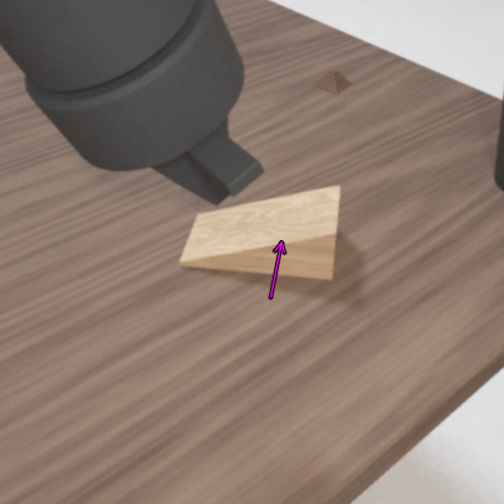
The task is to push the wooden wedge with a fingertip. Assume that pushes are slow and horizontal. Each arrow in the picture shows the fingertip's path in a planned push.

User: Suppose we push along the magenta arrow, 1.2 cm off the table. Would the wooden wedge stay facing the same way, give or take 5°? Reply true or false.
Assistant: true
